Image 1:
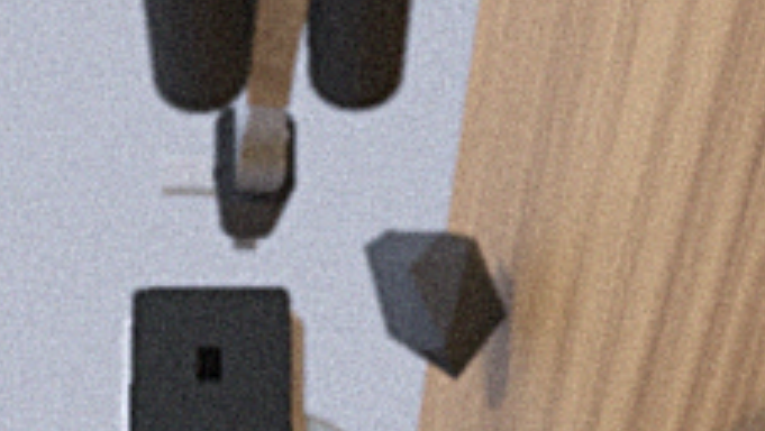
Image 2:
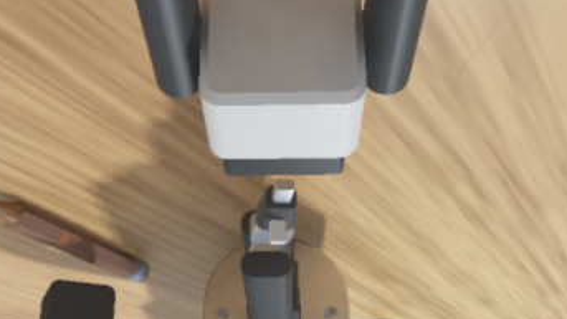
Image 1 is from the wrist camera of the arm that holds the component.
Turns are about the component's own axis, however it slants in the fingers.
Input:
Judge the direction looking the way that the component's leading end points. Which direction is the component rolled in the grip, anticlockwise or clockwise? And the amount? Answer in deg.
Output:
0°
